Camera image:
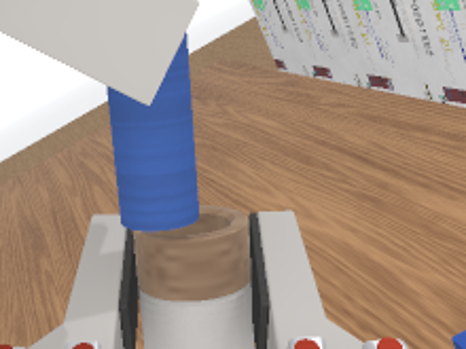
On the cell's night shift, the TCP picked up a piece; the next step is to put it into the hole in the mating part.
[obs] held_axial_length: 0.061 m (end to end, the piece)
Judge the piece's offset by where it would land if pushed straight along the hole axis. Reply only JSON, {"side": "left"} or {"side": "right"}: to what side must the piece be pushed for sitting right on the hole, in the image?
{"side": "right"}
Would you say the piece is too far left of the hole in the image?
Yes
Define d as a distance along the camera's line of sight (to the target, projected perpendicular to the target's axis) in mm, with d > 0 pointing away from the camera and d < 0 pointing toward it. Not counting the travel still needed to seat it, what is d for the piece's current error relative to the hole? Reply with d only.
-13.4
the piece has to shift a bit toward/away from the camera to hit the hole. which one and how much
away, 13.4 mm
